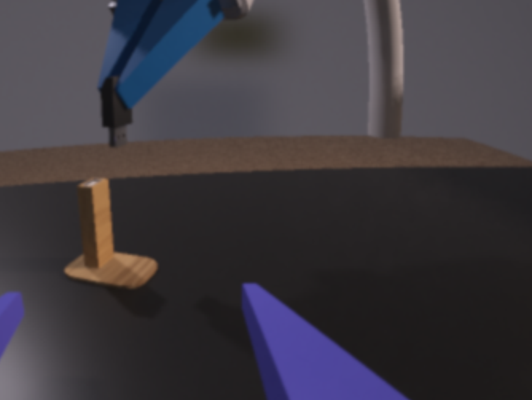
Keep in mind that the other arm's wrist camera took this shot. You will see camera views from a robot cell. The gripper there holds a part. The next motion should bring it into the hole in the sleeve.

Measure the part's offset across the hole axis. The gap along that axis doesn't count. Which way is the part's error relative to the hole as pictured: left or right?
Right

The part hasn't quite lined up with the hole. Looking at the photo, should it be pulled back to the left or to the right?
It should be pulled back to the left.

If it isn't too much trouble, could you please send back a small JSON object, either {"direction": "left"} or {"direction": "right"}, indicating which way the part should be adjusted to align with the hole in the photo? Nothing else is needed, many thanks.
{"direction": "left"}

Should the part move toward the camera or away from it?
toward

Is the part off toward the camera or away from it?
away
